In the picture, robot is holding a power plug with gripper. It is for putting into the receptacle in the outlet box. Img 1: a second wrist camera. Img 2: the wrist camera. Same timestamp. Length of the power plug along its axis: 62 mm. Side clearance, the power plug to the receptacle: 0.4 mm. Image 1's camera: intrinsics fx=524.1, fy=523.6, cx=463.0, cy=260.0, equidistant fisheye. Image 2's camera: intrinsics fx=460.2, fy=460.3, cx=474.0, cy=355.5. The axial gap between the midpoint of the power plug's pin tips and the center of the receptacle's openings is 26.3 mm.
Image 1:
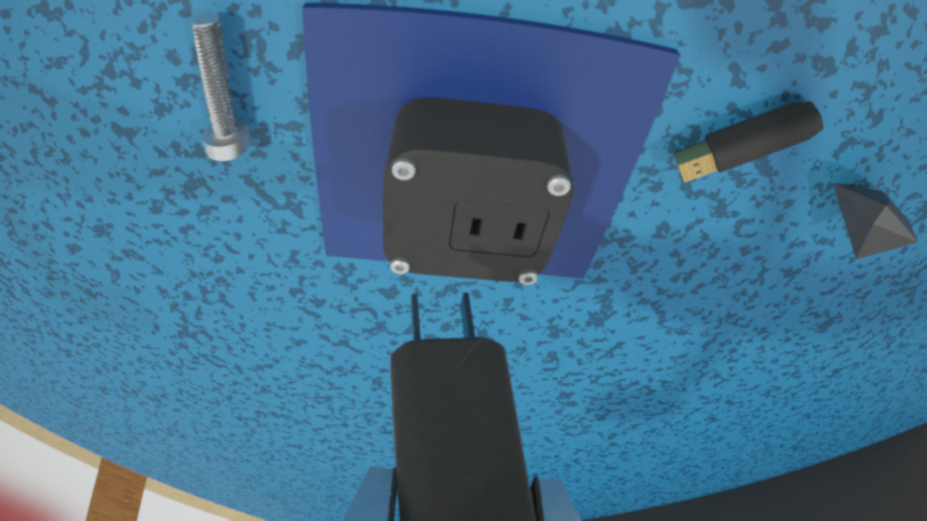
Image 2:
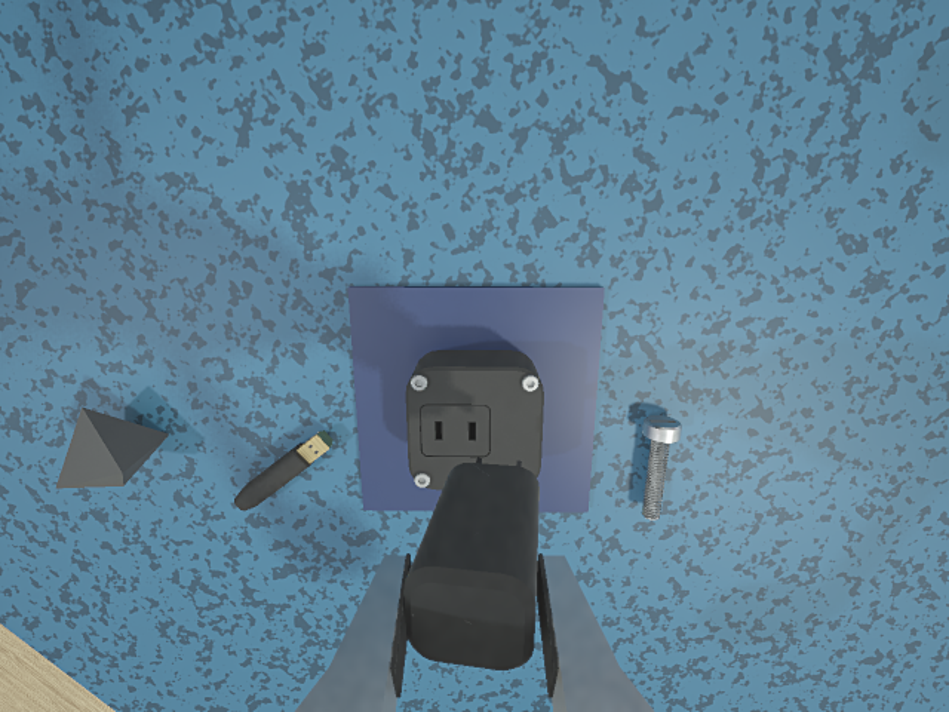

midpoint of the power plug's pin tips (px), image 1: (439, 299)
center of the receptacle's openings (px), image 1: (497, 230)
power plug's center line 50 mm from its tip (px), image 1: (461, 497)
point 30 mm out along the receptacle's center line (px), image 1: (500, 318)
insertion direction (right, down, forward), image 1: [0.02, -0.77, 0.64]
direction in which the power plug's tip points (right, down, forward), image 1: [-0.12, -0.77, 0.62]
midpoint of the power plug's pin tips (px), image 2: (499, 467)
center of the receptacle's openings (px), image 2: (455, 431)
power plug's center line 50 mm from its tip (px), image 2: (476, 581)
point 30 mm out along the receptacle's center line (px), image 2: (450, 471)
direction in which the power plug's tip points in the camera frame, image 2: [0.15, -0.26, 0.95]
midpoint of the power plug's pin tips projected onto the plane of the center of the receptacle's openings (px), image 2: (496, 433)
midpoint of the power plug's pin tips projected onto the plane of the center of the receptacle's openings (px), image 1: (443, 223)

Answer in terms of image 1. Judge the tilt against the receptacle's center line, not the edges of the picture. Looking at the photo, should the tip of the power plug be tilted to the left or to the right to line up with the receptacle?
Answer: To the right.

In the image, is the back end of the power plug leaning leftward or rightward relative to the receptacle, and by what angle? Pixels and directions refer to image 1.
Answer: Rightward, 8°

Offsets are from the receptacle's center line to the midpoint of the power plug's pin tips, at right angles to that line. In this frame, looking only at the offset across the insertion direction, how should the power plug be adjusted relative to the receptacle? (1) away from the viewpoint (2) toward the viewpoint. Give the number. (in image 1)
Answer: 1

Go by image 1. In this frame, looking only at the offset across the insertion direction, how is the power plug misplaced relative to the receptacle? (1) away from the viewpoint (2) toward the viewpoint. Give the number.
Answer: 2

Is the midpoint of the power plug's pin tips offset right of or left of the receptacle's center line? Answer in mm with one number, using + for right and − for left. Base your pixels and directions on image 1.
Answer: -15

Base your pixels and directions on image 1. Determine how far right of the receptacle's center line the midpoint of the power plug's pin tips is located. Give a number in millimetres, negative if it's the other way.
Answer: -15

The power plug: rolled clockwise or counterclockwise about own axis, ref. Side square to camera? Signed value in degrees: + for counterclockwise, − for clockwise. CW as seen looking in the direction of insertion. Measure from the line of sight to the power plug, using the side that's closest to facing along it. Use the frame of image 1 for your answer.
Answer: -8
